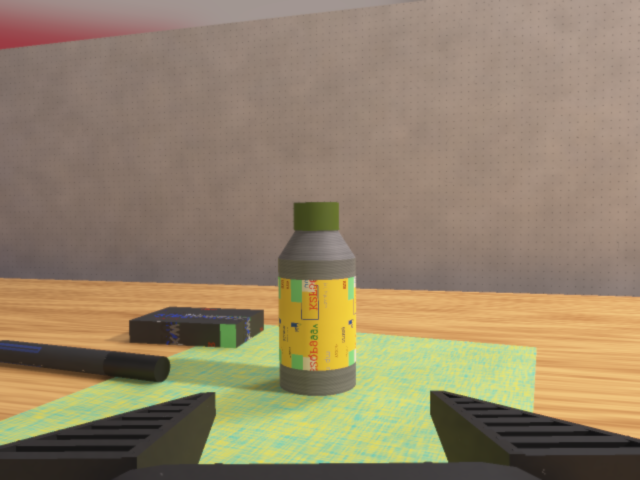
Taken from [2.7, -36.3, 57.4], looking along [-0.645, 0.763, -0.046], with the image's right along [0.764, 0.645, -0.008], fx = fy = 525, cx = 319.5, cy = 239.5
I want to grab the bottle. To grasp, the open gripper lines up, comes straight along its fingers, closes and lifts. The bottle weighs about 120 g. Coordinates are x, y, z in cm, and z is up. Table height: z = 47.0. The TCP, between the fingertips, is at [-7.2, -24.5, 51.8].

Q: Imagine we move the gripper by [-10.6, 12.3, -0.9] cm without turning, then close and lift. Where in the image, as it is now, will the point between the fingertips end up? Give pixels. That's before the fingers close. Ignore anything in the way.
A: [319, 322]

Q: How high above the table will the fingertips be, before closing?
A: 3.9 cm

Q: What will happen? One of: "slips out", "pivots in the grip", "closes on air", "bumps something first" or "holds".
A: holds

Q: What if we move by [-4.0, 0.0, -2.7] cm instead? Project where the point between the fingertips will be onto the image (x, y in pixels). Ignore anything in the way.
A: [235, 452]

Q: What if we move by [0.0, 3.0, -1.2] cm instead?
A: [378, 412]

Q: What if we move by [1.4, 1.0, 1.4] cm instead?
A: [380, 356]
